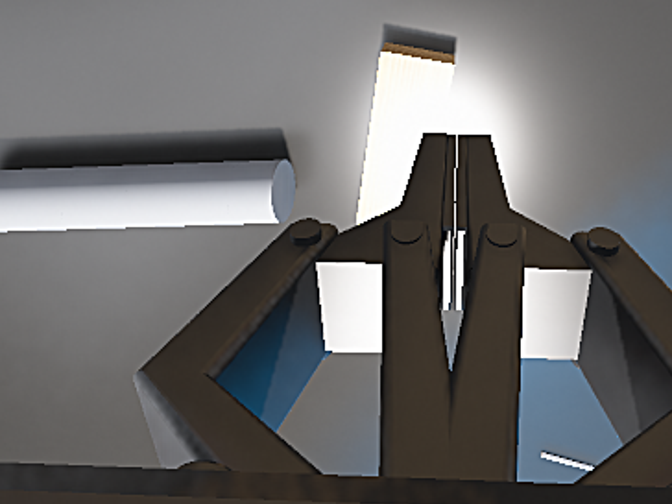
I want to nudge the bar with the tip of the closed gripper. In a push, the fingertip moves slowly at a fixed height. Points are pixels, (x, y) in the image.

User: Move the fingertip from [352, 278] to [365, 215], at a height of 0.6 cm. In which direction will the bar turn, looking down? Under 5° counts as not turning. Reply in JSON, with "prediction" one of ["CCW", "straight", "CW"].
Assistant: {"prediction": "straight"}
